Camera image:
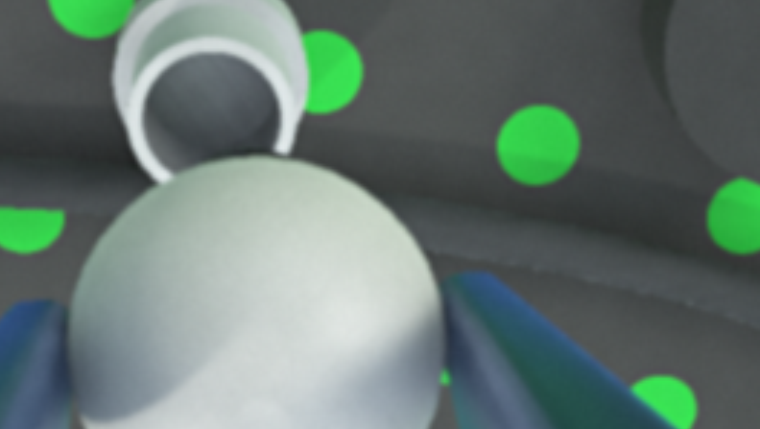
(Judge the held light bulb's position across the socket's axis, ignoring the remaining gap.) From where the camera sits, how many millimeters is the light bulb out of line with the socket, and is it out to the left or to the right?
3.4 mm, to the right
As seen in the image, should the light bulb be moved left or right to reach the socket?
Left
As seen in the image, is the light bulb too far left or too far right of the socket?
Too far right
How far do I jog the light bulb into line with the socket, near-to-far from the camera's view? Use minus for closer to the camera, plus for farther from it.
-2.1 mm
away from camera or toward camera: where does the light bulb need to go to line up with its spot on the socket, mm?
toward camera, 2.1 mm
